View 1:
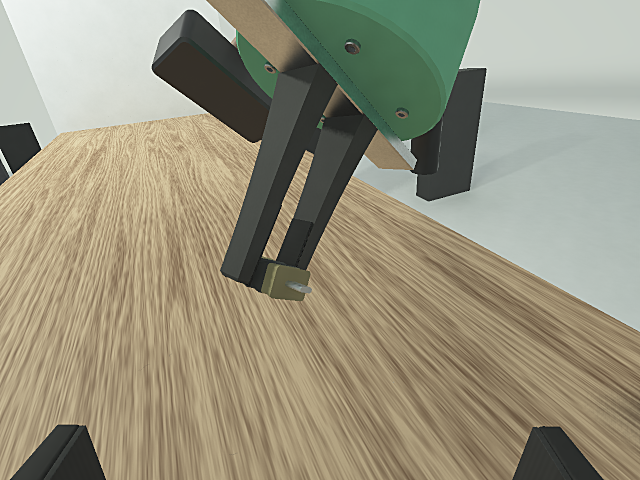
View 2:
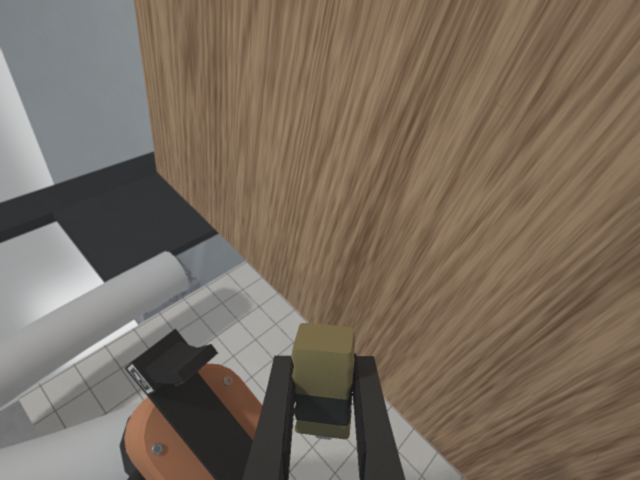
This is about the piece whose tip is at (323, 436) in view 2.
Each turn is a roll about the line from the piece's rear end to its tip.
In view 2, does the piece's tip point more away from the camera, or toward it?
Away

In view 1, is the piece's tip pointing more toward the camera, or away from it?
Toward

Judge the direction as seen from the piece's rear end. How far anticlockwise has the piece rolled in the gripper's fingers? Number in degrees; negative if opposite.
-8
